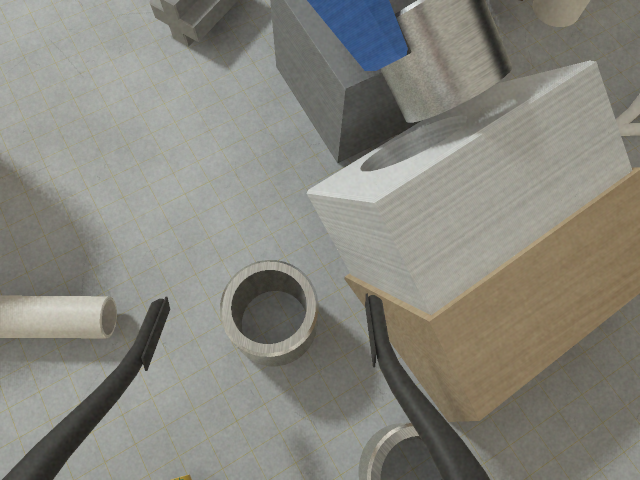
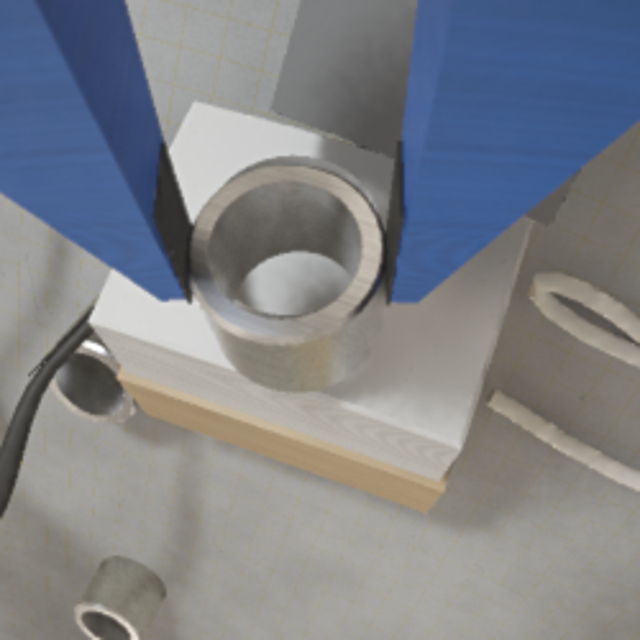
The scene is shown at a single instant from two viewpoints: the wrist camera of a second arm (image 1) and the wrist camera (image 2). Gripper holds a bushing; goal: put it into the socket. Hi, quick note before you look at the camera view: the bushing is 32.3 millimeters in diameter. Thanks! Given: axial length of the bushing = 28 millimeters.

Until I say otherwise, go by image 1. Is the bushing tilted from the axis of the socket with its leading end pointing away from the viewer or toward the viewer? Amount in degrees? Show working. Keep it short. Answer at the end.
If it were straight, the bushing would be seen about 82° from end-on
It's seen about 80° from end-on
Its tail end leans 82 - 80 = 2° toward the viewer, so its leading end points away from the viewer
Answer: 2° away

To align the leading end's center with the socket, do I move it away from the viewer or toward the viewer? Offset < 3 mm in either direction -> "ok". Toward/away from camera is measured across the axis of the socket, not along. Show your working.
Image 1: leading end at (456, 93), socket at (411, 143)
Image 2: leading end at (297, 310), socket at (291, 231)
Let g be the gap along the axis, d the offset away from image 1's camera, and s the offset to the right in image 1
s ≈ 17.9 mm
In image 1 it looks 7.1 mm out along the axis: 0.98 g + 0.19 d - 0.01 s = 7.1
In image 2 it looks -0.2 mm across the axis (right is positive): 0.83 d + 0.57 s = -0.2
Solving: g = 9.9 mm, d = -12.5 mm
Answer: Away
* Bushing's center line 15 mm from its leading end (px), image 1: (434, 45)
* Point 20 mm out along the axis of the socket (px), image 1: (385, 86)
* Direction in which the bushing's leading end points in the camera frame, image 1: [0.49, 0.82, 0.30]
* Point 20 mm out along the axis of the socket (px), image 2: (286, 183)
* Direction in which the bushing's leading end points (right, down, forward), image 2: [0.07, 0.16, 0.98]
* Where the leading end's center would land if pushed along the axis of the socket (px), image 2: (299, 328)
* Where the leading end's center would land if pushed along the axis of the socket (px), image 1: (469, 124)

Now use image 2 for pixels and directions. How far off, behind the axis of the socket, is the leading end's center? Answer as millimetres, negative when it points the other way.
-21.8
